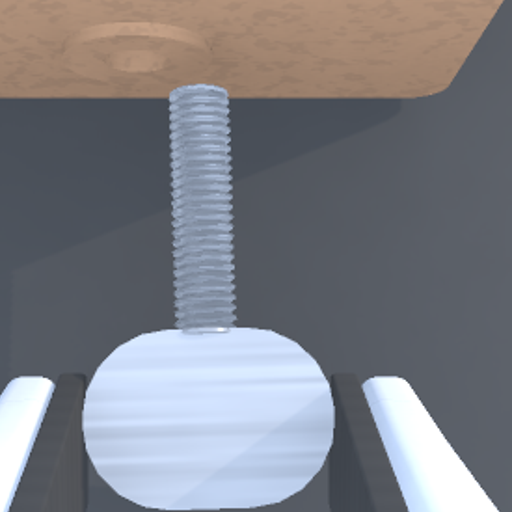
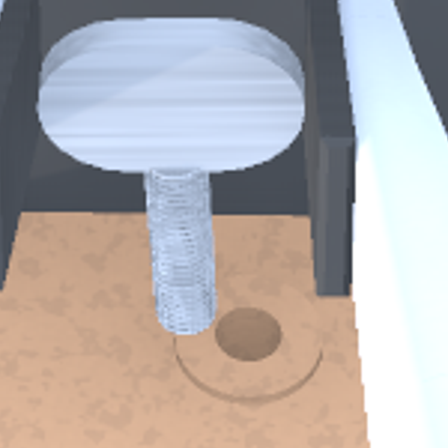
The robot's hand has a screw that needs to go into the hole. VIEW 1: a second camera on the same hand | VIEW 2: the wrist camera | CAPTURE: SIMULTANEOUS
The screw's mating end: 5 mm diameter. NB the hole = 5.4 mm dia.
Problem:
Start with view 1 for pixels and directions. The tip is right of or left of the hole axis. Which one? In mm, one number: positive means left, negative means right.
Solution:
-5.1

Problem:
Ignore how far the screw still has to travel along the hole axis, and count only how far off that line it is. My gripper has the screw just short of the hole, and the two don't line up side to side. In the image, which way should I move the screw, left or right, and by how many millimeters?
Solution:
Left, 5.1 mm

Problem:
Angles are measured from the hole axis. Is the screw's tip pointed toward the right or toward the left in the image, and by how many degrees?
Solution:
Toward the left, 2°
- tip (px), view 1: (198, 93)
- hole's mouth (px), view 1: (137, 61)
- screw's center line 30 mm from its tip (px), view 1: (210, 472)
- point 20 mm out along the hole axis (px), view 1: (133, 305)
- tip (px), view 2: (186, 311)
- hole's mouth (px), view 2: (248, 334)
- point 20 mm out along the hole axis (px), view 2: (251, 174)
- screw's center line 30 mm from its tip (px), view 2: (168, 57)
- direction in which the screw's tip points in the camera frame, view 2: [0.07, 0.70, 0.72]
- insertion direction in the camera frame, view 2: [0.04, 0.71, 0.71]
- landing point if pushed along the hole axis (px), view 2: (186, 331)
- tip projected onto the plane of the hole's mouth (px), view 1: (198, 61)
